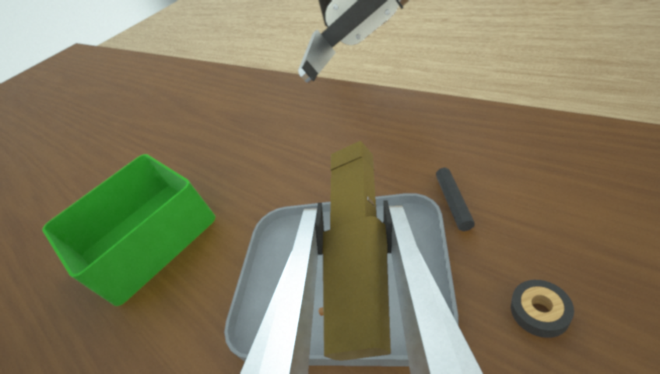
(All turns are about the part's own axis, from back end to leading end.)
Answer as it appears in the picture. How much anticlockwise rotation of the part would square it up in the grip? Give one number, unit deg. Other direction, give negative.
-30.9

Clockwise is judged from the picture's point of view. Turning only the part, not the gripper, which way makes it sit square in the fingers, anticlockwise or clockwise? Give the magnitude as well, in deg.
30.9° clockwise
